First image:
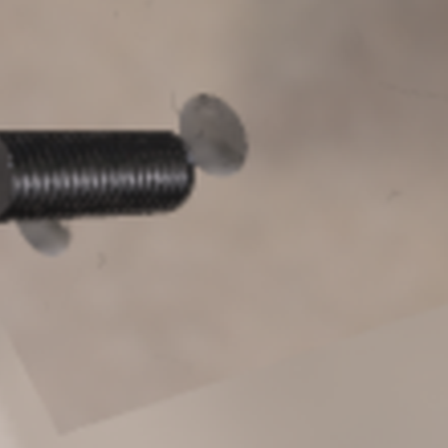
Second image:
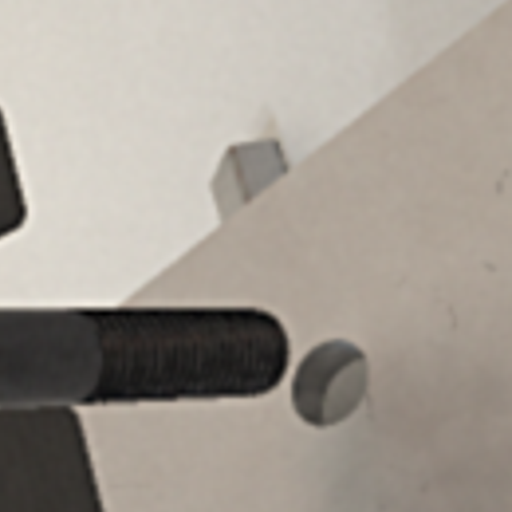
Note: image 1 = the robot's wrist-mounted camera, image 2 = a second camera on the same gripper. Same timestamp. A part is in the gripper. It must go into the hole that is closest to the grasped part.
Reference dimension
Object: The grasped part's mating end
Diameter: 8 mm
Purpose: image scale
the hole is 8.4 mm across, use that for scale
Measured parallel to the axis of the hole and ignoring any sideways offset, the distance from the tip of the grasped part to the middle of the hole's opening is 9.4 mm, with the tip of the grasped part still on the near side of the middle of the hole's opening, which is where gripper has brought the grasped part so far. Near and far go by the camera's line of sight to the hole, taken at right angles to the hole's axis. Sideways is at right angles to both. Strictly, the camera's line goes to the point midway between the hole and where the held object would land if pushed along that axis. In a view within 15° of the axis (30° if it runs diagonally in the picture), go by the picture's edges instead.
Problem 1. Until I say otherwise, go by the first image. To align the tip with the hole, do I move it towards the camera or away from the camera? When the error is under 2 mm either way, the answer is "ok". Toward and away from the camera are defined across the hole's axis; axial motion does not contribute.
ok
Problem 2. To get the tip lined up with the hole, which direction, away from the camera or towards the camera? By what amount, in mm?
away, 1.4 mm
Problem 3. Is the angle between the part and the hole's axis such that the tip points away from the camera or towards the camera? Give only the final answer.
away
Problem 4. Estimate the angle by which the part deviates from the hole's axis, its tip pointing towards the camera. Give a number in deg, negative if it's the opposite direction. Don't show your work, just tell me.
-12
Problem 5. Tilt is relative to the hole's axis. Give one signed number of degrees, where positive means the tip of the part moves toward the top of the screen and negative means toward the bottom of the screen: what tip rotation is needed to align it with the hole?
16
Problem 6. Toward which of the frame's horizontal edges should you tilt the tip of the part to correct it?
Toward the top edge
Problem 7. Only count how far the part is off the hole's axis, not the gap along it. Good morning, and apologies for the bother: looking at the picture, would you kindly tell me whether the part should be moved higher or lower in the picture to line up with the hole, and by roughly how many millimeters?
Higher, by 0.8 mm
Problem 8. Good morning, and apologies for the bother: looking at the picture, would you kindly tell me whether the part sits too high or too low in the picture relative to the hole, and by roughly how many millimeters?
Too low, by 0.8 mm
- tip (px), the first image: [163, 171]
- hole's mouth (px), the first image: [212, 136]
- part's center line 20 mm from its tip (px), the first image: [21, 175]
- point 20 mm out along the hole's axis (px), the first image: [74, 209]
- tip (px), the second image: [256, 352]
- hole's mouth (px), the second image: [329, 382]
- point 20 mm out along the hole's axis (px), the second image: [200, 308]
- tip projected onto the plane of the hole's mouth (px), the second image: [314, 385]
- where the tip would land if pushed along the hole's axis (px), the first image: [226, 138]
